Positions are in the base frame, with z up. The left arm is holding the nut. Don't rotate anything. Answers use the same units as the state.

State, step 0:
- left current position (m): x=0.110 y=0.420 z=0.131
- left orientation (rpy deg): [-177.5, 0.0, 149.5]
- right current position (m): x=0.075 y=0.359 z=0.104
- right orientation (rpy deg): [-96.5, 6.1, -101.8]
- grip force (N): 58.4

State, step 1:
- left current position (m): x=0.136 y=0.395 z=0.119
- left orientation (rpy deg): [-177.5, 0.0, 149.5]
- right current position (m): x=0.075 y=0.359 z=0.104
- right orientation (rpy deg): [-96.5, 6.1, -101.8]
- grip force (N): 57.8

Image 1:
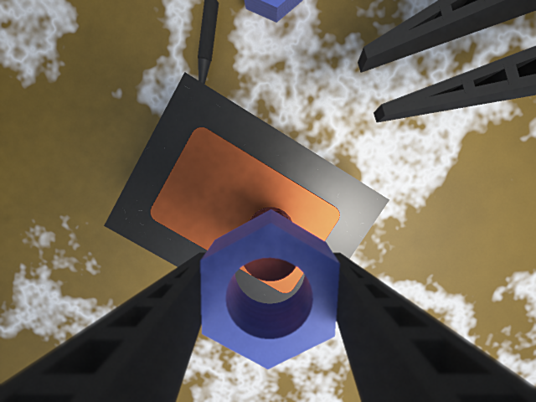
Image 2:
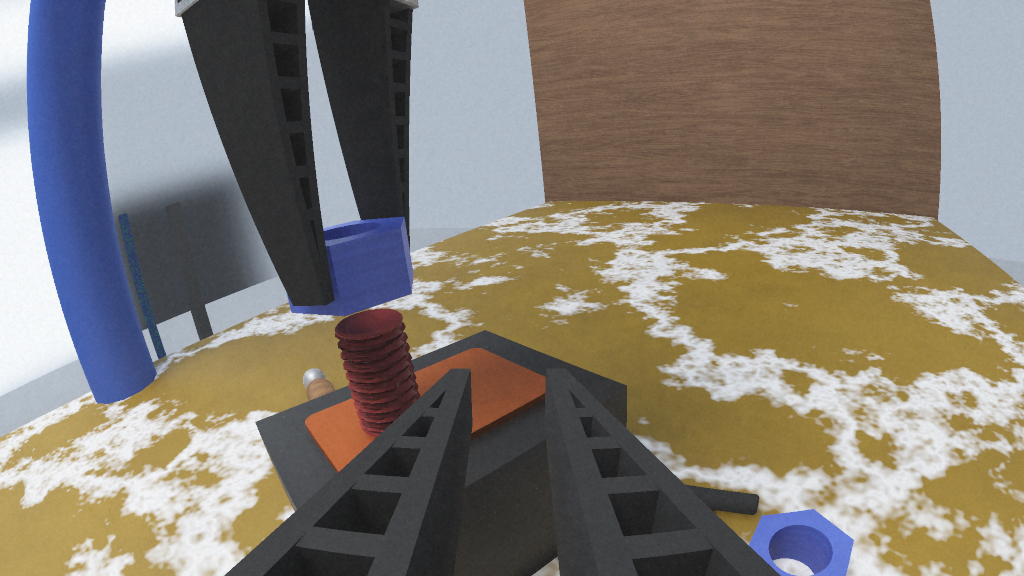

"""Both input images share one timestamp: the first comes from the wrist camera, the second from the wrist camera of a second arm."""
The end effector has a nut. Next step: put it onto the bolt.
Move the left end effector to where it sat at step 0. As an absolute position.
x=0.110 y=0.420 z=0.131

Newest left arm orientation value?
[-177.5, 0.0, 149.5]
